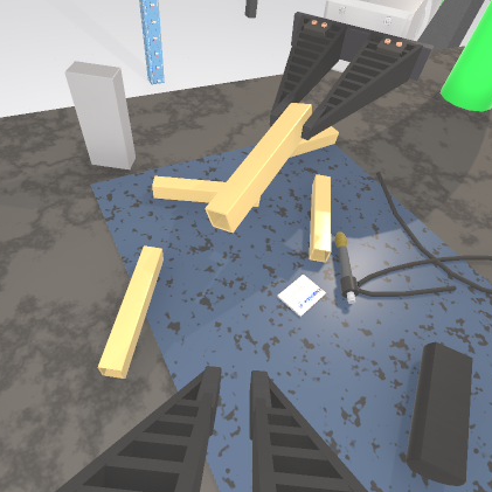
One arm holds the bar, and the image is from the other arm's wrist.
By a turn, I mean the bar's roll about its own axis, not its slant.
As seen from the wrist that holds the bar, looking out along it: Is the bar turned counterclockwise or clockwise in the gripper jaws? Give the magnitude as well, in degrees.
14° clockwise

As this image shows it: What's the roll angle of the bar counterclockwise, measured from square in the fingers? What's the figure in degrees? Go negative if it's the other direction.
+14

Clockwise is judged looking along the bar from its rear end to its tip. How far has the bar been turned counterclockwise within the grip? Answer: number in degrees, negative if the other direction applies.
-14
